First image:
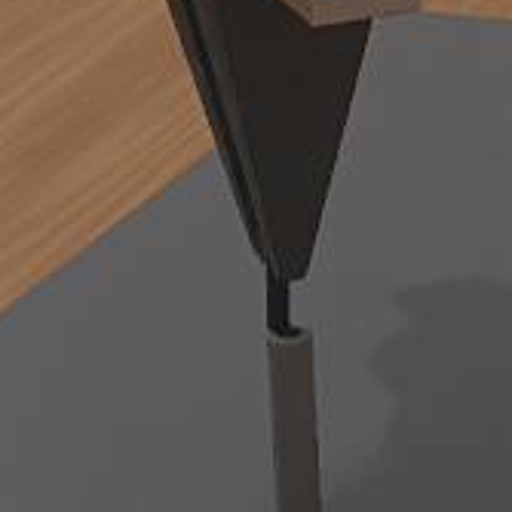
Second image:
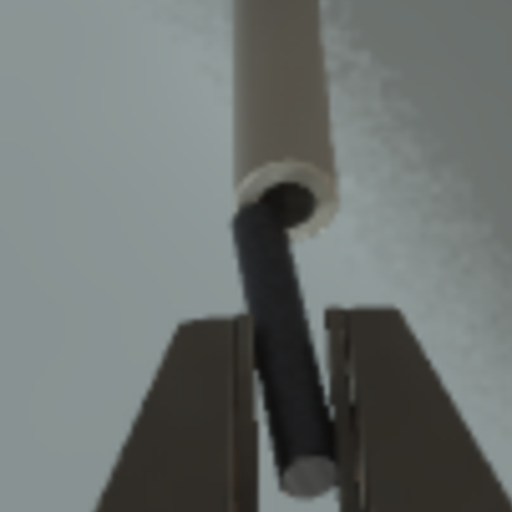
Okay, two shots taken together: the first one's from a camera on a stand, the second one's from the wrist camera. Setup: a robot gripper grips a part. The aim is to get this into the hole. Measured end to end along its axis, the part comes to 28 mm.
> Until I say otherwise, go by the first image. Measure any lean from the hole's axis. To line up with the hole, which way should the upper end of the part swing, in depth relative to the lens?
Away from the lens
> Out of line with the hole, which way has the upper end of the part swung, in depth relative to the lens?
Toward the lens
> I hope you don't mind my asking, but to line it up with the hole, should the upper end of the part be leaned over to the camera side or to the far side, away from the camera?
Far side
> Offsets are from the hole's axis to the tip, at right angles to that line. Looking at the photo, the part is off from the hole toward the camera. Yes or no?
No
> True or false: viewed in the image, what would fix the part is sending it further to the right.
True
